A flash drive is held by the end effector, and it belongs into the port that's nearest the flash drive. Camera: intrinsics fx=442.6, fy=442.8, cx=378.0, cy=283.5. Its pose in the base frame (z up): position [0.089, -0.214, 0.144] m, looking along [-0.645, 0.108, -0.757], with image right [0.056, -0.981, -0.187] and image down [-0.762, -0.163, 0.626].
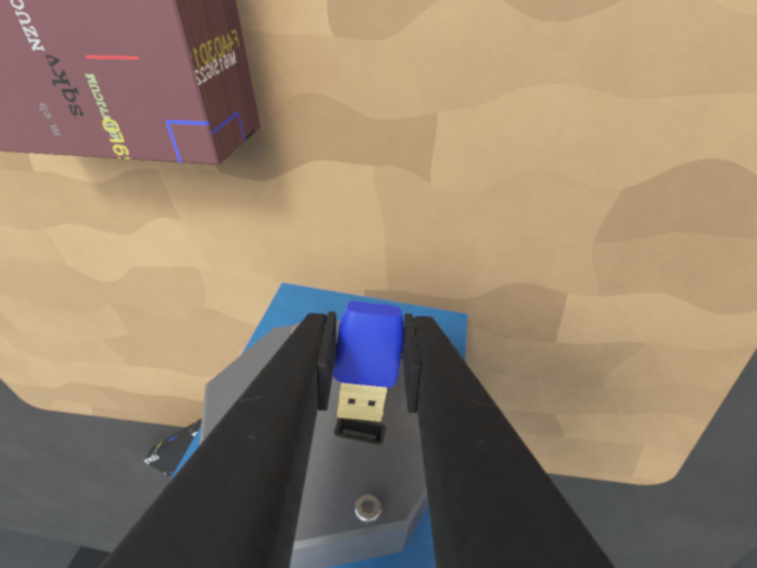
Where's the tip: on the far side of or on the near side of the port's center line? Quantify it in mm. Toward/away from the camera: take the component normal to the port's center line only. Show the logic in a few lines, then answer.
Tip at (359, 414), port at (360, 430)
Gap along the axis ≈ 8.8 mm
Pushed straight in, it lands at (358, 432)
Its miss has a component of 2.5 px to the near side
Scale that way ≈ 3.17 px/mm
Offset = 2.5 / 3.17 = 0.8 mm
So: Near side, 0.8 mm

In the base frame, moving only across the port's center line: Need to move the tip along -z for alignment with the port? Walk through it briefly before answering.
Move right ≈ 0.5 mm, along [0.00, -0.98, -0.18]
Move to the far side ≈ 0.8 mm, along [0.00, 0.18, -0.98]
z: 0.5 × -0.18 + 0.8 × -0.98 = -0.9 mm
So: Yes

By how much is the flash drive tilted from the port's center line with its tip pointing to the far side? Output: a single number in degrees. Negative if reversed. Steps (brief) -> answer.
If it were straight, the flash drive would be seen about 33° from end-on
It's seen about 53° from end-on
Its back end leans 53 - 33 = 20° to the far side, so its tip points to the near side
So: -20

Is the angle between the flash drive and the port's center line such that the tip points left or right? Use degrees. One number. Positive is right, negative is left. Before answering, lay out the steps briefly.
Tip at (359, 414)
30 mm back along its center line: (374, 314)
If it were straight, that would be at (362, 339)
The difference has a component of 10.2 px right
At about 4.22 px/mm, that's 10.2 / 4.22 = 2.4 mm
Its back end leans asin(2.4 / 30) = 5° that way, so its tip points left
So: -5

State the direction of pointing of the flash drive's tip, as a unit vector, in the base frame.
[-0.94, 0.02, 0.34]

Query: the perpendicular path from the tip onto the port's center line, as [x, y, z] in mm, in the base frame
[0.0, -0.3, -0.9]

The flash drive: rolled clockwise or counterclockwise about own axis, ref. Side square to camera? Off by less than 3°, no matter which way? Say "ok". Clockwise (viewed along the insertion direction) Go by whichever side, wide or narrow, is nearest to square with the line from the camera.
Counterclockwise

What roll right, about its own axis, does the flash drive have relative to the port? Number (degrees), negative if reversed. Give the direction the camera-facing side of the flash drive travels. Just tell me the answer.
10

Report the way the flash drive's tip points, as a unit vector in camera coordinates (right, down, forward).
[-0.14, 0.93, 0.35]
